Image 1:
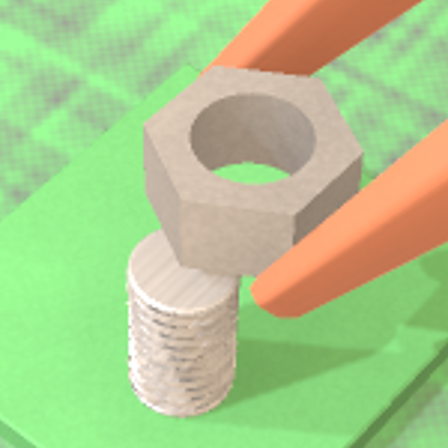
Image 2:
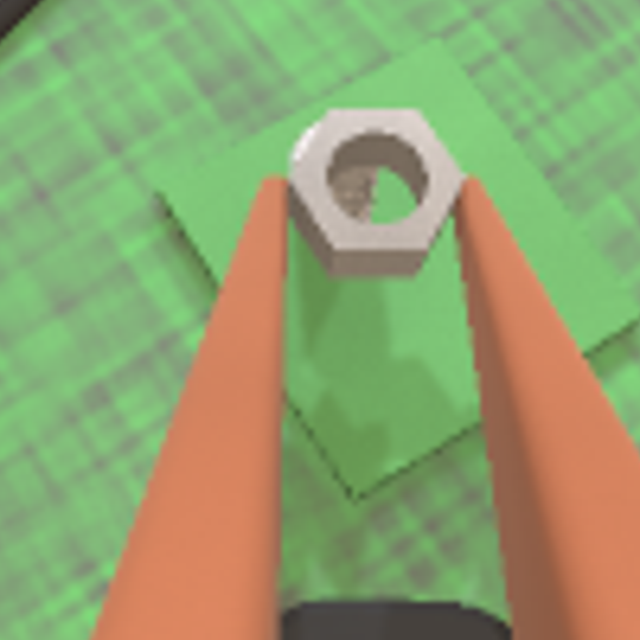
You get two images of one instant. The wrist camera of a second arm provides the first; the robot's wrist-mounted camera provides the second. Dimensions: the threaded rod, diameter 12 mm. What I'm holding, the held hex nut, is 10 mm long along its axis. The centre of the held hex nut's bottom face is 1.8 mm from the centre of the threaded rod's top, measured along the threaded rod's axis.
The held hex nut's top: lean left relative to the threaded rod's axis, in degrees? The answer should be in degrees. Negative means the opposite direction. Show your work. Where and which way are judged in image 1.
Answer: Leading end at x=249, y=207
10 mm back along its center line: x=252, y=139
If it were straight, that would be at x=254, y=142
The difference has a component of 1.3 px left
At about 10.05 px/mm, that's 1.3 / 10.05 = 0.1 mm
Its top leans asin(0.1 / 10) = 1° that way, so its leading end points right
Answer: 1
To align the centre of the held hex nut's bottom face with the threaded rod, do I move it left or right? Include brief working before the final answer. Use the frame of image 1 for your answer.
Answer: Leading end at x=249, y=207, threaded rod at x=184, y=266
Gap along the axis ≈ 1.8 mm
Pushed straight on, it lands at x=248, y=218
Its miss has a component of 62.1 px right
Scale that way ≈ 9.67 px/mm
Offset = 62.1 / 9.67 = 6.4 mm
Answer: Left
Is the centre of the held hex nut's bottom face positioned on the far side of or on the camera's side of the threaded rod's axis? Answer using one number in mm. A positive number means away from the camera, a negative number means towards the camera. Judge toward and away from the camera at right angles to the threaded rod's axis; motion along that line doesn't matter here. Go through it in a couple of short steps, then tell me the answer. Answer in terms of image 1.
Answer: Image 1: leading end at x=249, y=207, threaded rod at x=184, y=266
Image 2: leading end at x=368, y=209, threaded rod at x=336, y=156
Let g be the gap along the axis, d the offset away from image 1's camera, and s the offset to the right in image 1
s ≈ 6.4 mm
In image 1 it looks 6.3 mm out along the axis: 0.62 g + 0.79 d - 0.02 s = 6.3
In image 2 it looks 4.8 mm across the axis (right is positive): 0.96 d - 0.28 s = 4.8
Solving: g = 1.6 mm, d = 6.9 mm
Answer: 6.9
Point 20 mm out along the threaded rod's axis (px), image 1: x=187, y=135
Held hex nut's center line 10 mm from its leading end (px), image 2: x=377, y=178
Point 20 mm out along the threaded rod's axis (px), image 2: x=342, y=85
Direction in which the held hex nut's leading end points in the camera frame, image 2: [-0.07, 0.41, 0.91]
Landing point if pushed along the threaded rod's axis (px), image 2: x=367, y=215
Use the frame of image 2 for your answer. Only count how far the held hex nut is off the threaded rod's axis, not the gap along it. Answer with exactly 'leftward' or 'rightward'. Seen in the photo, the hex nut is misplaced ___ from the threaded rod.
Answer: rightward
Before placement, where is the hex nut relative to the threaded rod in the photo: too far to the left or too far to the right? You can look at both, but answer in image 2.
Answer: It's too far to the right.
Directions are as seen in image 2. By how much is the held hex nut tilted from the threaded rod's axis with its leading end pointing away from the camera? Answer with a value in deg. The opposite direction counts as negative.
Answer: 0
